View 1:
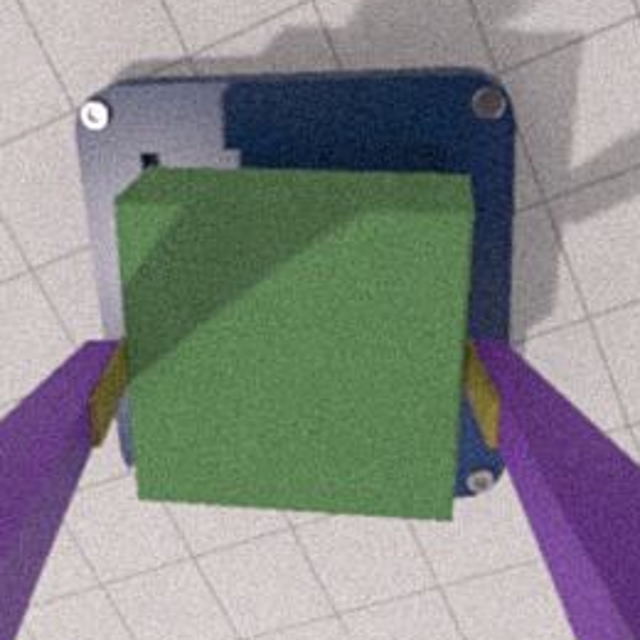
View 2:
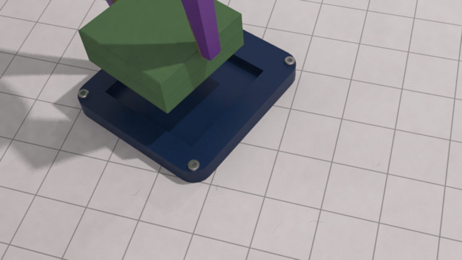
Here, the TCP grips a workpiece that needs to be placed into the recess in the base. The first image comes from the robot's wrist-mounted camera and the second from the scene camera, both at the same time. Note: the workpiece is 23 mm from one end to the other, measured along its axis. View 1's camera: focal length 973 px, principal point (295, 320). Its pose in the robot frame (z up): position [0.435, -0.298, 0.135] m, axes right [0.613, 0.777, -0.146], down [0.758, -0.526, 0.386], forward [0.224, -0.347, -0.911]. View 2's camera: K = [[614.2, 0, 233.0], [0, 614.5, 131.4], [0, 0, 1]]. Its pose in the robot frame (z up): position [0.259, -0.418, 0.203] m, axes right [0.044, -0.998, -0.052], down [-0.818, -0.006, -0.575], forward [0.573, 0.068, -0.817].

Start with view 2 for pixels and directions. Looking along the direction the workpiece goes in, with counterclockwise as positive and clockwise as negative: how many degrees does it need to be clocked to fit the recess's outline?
3°
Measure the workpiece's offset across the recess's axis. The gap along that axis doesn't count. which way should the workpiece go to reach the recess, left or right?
right
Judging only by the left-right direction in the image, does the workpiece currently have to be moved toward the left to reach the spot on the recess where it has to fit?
No
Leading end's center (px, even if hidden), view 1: (306, 317)
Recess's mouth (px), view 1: (297, 293)
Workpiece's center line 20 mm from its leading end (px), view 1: (292, 361)
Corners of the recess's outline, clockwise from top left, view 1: (139, 152), (446, 145), (445, 425), (171, 419)
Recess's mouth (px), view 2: (184, 81)
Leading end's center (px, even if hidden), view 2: (166, 53)
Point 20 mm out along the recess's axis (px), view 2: (180, 57)
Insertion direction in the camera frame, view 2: [0.05, 0.57, 0.82]
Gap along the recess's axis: 23.5 mm
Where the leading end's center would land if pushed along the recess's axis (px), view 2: (172, 81)
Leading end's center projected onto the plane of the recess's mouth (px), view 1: (321, 275)
